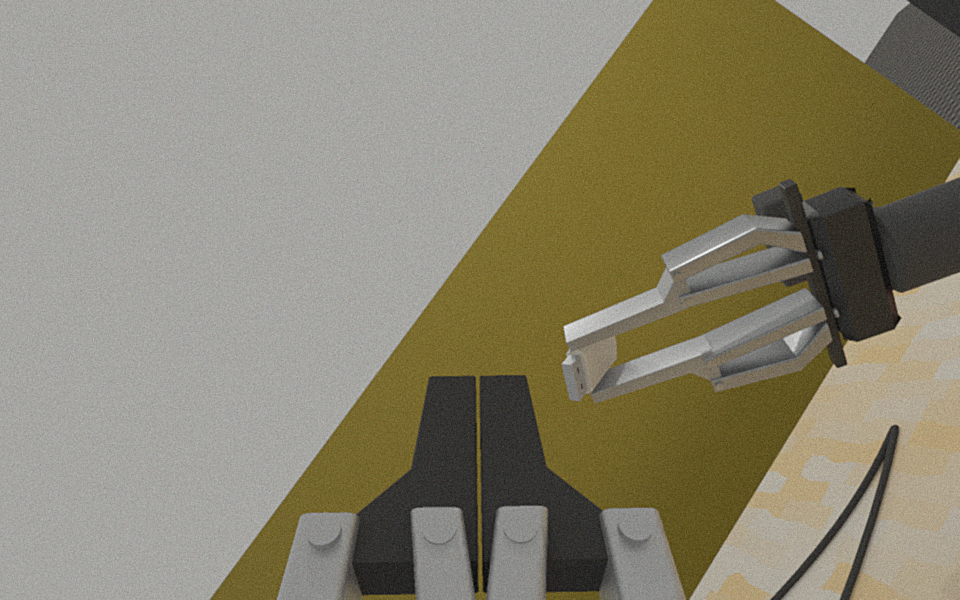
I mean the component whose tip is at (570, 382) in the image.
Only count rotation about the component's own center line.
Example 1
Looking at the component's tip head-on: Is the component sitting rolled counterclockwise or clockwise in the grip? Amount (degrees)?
9 degrees clockwise
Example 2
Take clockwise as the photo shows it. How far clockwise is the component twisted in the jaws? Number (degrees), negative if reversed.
9
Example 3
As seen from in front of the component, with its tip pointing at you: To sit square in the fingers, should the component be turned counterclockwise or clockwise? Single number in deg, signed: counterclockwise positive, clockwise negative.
9
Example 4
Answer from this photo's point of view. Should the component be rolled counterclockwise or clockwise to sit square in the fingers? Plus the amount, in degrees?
9 degrees counterclockwise
